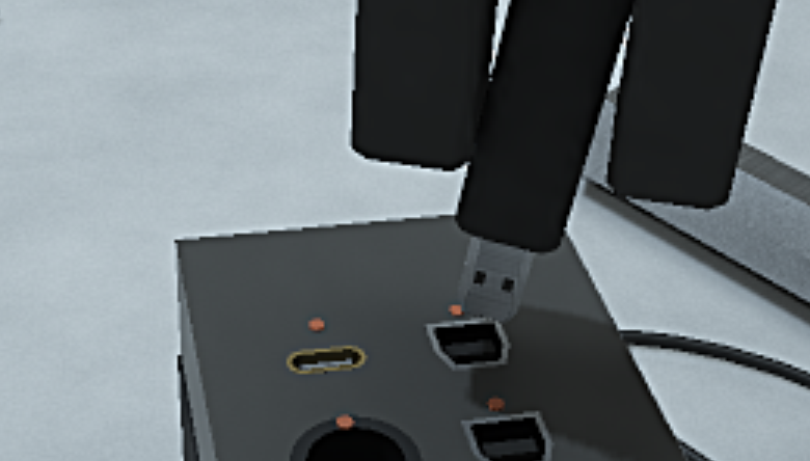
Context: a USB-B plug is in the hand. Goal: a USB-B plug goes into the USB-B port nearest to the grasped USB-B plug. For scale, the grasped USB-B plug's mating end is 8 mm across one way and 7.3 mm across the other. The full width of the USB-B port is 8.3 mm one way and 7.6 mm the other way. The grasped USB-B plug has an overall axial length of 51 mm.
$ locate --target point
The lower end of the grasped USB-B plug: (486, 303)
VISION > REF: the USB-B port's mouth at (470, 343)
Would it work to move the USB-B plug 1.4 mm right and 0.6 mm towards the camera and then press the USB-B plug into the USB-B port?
No. That move goes the wrong way. Swing the USB-B plug's tail end 7° left and 6° towards the camera, pivoting on its leading end. Turn it 23° counterclockwise, as seen from its tail end. Shift the USB-B plug 1.4 mm left and 0.6 mm towards the camera. Then guide it straight in.
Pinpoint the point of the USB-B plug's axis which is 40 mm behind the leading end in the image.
(567, 13)
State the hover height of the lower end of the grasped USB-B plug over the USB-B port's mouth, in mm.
6.5 mm
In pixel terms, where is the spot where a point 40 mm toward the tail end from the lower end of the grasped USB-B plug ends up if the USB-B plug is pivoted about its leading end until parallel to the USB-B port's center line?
(520, 22)
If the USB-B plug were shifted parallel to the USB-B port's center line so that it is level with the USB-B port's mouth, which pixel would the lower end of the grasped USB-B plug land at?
(482, 342)
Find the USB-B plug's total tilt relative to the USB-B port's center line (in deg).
10°
